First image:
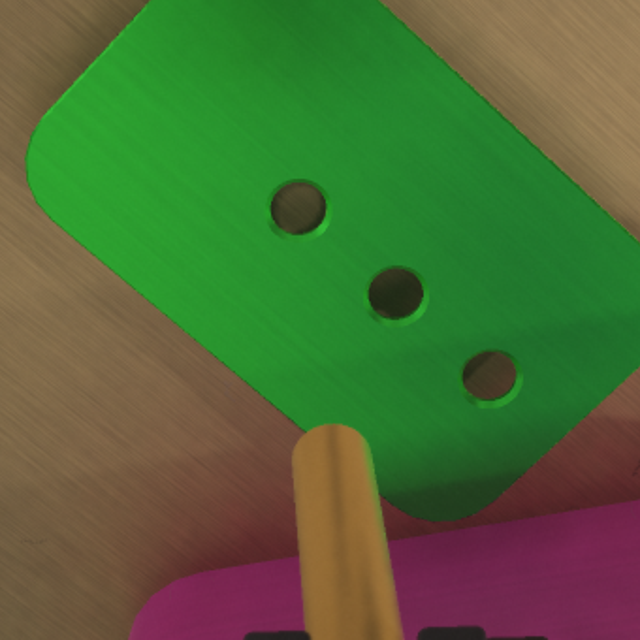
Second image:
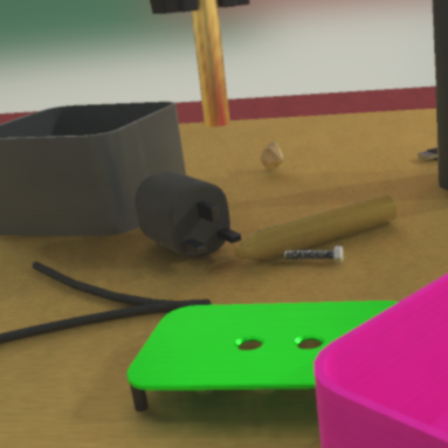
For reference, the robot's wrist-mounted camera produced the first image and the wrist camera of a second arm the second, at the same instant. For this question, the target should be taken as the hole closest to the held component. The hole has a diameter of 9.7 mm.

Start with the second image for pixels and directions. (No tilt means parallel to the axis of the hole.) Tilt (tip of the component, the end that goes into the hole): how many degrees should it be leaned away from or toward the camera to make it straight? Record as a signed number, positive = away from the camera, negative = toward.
-2°
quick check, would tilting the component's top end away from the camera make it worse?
no
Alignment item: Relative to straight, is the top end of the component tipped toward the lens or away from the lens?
The top end is tipped 2° toward the lens.
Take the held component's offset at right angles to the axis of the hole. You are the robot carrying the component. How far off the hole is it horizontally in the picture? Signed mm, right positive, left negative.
-1 mm
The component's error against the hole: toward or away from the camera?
Away
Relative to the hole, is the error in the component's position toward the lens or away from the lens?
Away from the lens
